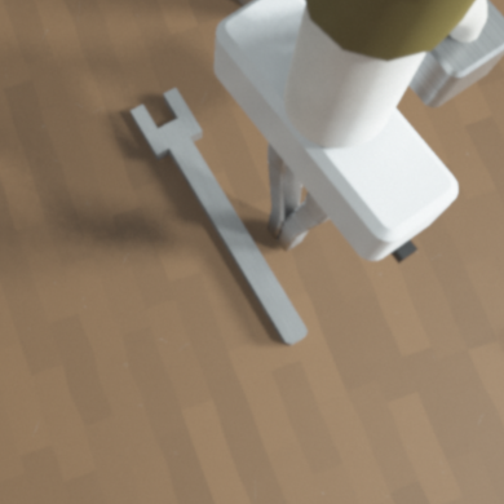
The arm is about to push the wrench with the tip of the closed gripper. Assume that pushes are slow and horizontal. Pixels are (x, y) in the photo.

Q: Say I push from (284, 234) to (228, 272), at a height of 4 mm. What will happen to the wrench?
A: It slides, and turns clockwise by about 20° (seen from above).
